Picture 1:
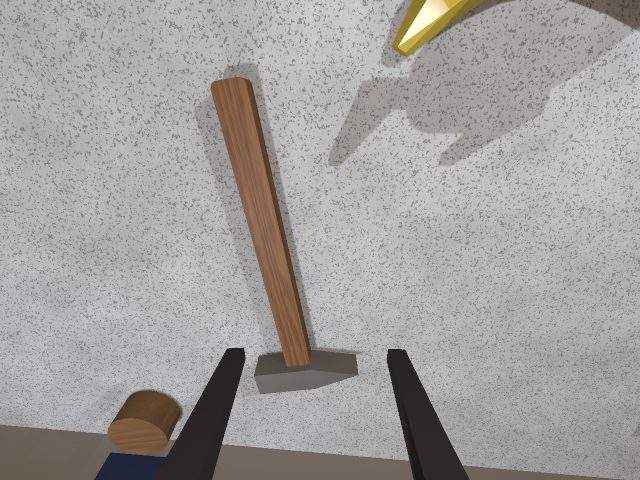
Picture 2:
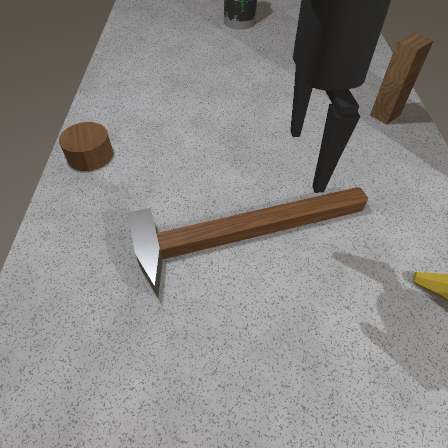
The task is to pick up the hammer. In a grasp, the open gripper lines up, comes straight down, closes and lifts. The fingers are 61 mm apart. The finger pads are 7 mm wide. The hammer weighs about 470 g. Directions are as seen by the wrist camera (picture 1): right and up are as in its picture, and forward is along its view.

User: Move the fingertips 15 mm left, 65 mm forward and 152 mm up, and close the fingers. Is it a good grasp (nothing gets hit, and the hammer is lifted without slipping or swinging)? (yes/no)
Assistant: no

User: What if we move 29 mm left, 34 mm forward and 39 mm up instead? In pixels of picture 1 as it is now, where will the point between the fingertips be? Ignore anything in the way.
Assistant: (263, 257)

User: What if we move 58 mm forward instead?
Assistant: (317, 318)

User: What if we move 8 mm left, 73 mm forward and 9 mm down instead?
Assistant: (305, 325)

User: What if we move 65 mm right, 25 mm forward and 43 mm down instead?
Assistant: (444, 419)

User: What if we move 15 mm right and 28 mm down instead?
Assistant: (350, 418)

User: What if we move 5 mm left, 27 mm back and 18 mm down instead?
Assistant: (299, 436)

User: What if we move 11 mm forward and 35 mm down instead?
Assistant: (316, 419)

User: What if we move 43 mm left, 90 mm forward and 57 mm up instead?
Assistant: (259, 228)
